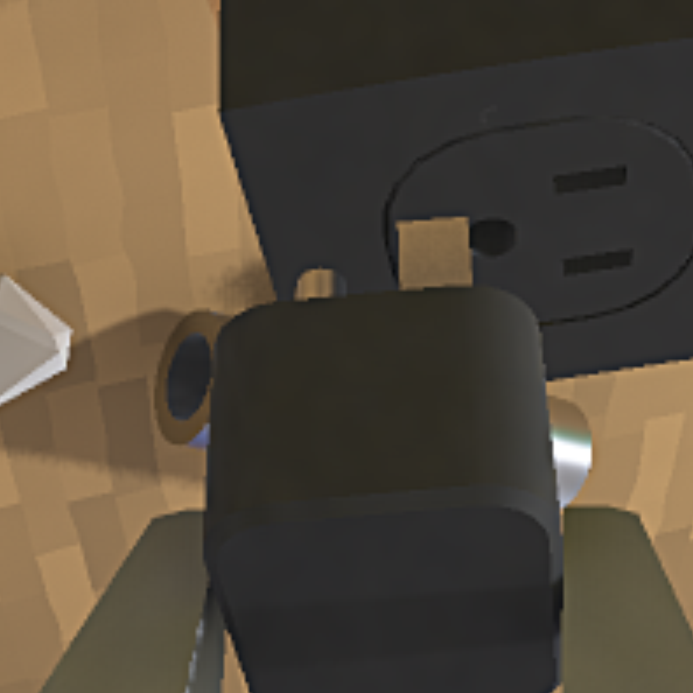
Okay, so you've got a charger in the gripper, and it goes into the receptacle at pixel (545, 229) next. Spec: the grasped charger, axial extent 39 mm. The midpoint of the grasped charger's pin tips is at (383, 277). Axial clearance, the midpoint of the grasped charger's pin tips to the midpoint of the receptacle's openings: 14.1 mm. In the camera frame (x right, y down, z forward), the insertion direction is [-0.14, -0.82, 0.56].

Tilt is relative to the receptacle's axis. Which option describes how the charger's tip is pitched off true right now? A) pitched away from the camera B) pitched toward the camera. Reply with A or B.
A
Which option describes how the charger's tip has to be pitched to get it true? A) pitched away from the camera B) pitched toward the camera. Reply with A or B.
B
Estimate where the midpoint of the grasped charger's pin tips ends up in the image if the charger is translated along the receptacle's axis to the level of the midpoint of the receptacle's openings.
(374, 173)
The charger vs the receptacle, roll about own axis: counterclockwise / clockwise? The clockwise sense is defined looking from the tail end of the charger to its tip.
Clockwise
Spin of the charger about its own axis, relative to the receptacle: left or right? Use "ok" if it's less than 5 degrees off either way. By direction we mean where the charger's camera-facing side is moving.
ok
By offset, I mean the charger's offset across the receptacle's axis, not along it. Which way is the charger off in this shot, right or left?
It's off to the left.
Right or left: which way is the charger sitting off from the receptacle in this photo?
left
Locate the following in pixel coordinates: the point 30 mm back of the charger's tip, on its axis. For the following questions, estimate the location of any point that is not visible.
(392, 535)
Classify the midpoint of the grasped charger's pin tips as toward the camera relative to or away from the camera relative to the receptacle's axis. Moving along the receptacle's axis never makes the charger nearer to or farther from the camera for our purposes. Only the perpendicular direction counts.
Toward
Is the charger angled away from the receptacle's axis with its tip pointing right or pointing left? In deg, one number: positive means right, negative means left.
2
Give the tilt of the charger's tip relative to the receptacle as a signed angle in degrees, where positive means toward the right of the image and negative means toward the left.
+2°
